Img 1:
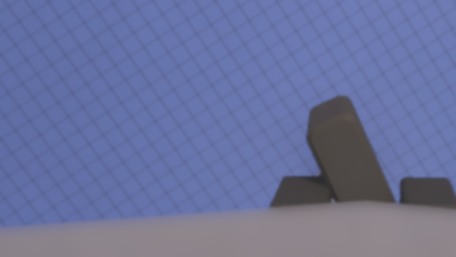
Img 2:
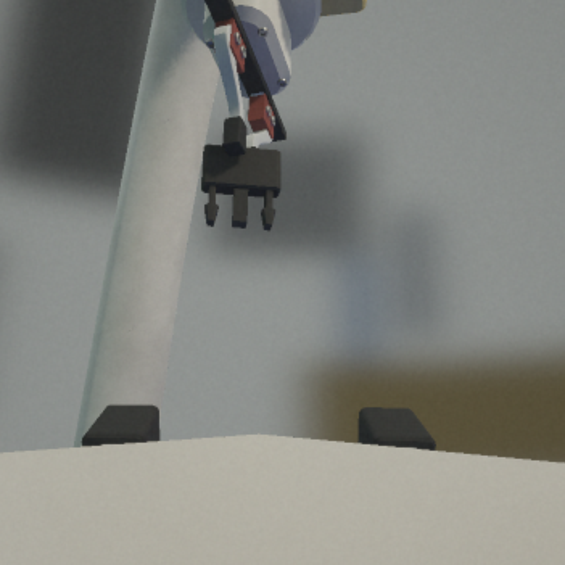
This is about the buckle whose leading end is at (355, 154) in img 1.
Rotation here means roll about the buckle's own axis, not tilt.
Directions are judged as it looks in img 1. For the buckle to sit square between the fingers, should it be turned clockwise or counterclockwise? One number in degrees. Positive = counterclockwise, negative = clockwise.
-24.0
